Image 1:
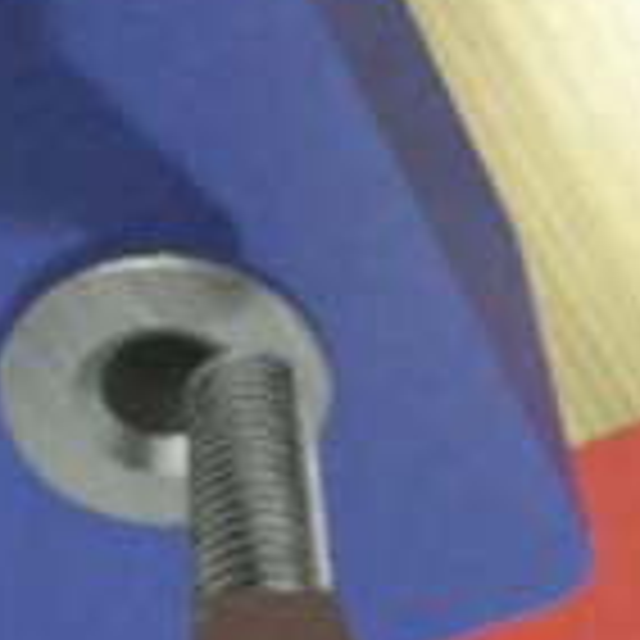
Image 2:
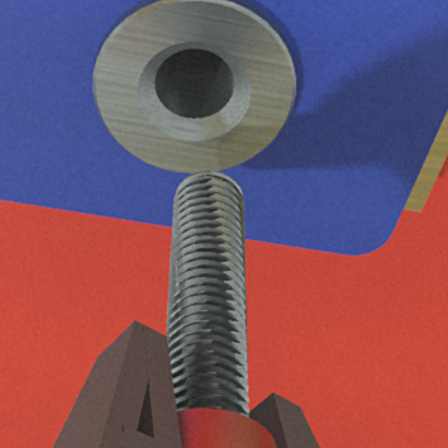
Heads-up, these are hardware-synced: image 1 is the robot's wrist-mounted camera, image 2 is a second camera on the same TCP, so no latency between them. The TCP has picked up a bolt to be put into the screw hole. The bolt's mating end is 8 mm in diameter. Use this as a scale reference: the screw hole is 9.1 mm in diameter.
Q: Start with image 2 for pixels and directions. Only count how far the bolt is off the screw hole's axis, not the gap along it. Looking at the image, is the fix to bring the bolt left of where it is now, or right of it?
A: The fix is to bring it left.

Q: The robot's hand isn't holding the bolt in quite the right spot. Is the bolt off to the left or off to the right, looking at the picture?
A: It's off to the right.

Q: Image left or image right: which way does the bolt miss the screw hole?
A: Image right

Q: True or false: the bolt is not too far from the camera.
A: False

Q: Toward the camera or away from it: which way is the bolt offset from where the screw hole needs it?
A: Away
